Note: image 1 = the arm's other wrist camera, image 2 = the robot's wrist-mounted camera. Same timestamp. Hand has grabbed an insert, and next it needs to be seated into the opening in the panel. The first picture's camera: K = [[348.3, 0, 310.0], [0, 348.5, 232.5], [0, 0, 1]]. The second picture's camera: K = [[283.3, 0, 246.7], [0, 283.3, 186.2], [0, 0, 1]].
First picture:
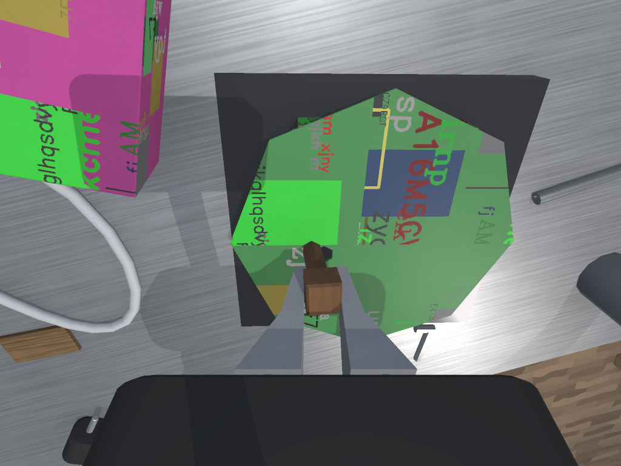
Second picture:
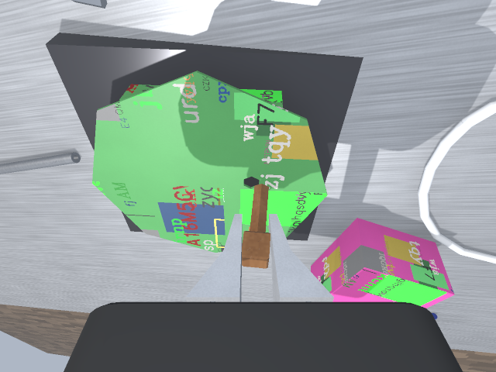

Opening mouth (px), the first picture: [323, 254]
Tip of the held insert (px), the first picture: [311, 249]
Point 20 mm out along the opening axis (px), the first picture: [326, 277]
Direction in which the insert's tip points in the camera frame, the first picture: [-0.10, -0.37, 0.92]
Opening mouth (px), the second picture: [251, 182]
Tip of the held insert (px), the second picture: [261, 188]
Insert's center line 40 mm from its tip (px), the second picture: [256, 248]
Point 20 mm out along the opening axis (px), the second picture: [250, 207]
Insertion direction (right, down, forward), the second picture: [0.05, -0.71, 0.70]
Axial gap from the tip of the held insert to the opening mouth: 0.9 mm
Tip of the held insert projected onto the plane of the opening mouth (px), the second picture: [261, 187]
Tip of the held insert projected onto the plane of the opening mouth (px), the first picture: [311, 248]

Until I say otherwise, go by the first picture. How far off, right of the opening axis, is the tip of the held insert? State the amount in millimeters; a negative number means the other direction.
-6.0

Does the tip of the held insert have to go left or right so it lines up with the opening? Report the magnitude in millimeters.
Right, 6.0 mm

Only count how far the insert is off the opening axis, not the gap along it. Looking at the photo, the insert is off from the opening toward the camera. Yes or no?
Yes

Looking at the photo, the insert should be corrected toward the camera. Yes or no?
No

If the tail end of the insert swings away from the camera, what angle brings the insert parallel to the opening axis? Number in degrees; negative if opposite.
8.1

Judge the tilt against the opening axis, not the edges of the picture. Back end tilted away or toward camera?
toward

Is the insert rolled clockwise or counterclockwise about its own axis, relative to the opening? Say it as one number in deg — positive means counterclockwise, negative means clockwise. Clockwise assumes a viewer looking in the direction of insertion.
1.5

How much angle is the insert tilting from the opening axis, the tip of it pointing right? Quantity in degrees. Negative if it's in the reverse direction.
-4.1

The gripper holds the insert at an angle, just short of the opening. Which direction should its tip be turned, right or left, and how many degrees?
Right, 4.1 degrees

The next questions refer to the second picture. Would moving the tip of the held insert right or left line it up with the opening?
Left

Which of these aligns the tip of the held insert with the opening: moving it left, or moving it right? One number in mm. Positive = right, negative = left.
-6.5

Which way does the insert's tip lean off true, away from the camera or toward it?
Toward
